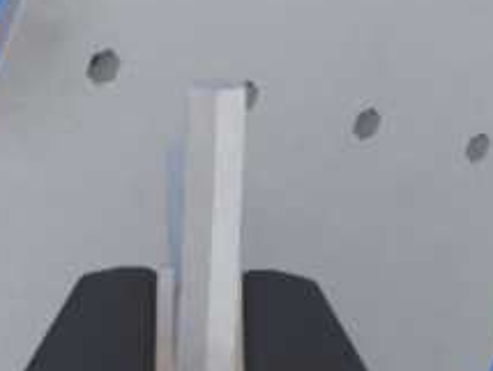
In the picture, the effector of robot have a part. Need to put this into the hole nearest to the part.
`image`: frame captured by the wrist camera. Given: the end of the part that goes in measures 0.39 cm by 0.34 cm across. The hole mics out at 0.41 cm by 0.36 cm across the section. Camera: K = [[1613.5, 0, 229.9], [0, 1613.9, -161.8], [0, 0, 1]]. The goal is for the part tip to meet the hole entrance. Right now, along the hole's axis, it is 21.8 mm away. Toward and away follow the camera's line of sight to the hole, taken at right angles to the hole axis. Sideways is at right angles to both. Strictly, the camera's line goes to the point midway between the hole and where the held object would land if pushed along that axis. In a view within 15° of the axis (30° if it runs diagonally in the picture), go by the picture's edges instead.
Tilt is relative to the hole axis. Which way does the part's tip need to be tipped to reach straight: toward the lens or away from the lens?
Toward the lens, by 29°.

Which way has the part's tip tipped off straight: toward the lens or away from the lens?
Away from the lens, by 29°.

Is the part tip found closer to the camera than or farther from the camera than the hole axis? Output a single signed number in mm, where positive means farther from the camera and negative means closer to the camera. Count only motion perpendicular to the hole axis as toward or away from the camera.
-2

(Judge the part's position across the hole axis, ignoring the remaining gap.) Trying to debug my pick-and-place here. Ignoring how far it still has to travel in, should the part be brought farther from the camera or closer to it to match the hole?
Farther

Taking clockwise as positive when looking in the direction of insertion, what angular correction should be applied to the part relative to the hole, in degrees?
18°

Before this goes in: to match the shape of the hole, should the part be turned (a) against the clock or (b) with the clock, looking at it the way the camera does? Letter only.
b

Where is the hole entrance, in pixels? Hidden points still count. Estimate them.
[103, 67]

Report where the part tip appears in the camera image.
[183, 160]

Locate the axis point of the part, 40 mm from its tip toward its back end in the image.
[198, 313]

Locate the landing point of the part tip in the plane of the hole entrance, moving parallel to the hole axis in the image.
[78, 73]

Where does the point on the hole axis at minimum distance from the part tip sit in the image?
[211, 152]

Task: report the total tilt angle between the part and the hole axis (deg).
31°
